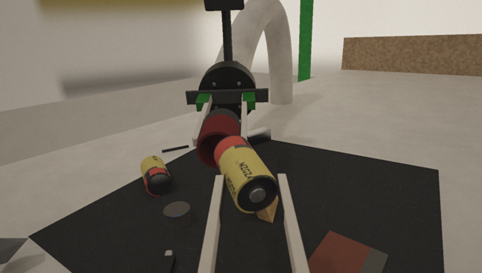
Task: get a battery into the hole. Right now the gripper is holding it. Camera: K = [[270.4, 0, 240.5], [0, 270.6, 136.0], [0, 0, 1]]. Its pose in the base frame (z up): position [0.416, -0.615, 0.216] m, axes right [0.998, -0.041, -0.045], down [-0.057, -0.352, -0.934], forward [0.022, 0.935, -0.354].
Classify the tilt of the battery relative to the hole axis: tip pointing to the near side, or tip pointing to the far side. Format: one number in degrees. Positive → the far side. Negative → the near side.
+3
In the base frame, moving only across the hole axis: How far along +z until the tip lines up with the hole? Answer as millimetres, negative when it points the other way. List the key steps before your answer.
Move right ≈ -12.5 mm, along [0.98, -0.04, -0.18]
Move to the far side ≈ 6.8 mm, along [-0.17, 0.15, -0.97]
z: -12.5 × -0.18 + 6.8 × -0.97 = -4.3 mm
=> -4.3
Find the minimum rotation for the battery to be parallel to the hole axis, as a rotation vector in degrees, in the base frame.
[0, 3, -19]
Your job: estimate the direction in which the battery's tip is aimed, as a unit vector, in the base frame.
[-0.27, 0.95, 0.14]
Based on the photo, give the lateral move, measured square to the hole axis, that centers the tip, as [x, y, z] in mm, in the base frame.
[-13.5, 1.5, -4.4]
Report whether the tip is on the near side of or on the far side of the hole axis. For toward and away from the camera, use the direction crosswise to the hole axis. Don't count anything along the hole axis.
Near side
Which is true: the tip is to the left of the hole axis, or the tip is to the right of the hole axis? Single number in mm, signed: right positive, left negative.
+12.5
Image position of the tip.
[231, 151]
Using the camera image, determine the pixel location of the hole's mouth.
[217, 150]
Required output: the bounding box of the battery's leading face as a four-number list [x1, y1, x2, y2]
[213, 134, 249, 167]
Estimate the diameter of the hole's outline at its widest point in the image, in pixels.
38 px
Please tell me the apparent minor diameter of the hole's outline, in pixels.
32 px
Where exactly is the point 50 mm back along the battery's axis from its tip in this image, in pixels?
[251, 185]
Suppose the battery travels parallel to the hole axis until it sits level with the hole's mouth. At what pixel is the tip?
[232, 146]
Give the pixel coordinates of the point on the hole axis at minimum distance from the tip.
[216, 156]
